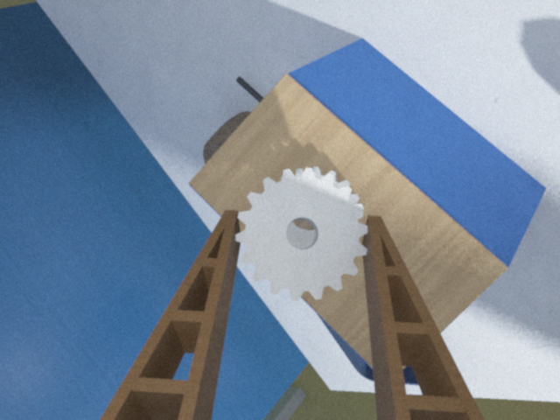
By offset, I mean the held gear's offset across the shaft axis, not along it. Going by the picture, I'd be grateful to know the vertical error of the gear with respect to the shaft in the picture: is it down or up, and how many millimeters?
Down, 7 mm

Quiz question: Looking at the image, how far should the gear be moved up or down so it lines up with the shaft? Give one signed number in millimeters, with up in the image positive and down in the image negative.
+7 mm

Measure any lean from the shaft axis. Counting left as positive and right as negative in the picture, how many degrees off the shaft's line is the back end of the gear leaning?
-11.0°

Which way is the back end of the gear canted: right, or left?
It's canted right.

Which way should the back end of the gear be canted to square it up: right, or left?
It should be canted left.
